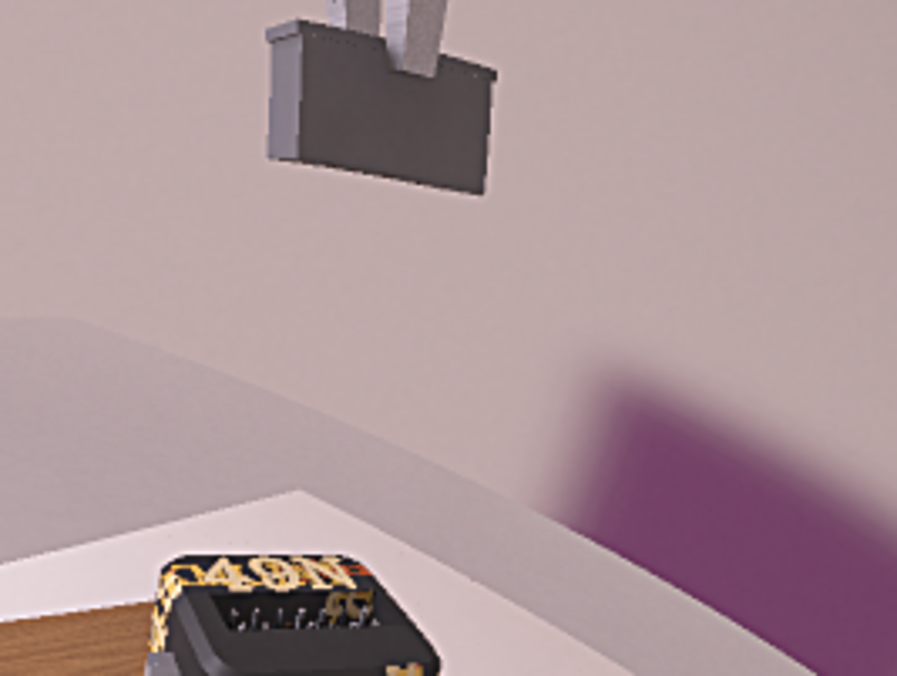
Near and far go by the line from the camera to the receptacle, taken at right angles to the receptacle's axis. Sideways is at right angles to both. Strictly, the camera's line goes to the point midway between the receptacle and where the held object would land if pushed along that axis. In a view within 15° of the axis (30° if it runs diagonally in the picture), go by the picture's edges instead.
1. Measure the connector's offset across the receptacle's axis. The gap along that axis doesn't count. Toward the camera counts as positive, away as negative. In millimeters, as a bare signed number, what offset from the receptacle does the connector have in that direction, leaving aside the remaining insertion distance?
-7
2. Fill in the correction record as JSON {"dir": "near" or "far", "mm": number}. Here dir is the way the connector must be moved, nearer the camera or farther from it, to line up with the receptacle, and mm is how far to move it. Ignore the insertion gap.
{"dir": "near", "mm": 7}
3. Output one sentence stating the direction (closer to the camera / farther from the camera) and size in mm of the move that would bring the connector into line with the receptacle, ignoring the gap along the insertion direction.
Move it 7 mm closer to the camera.
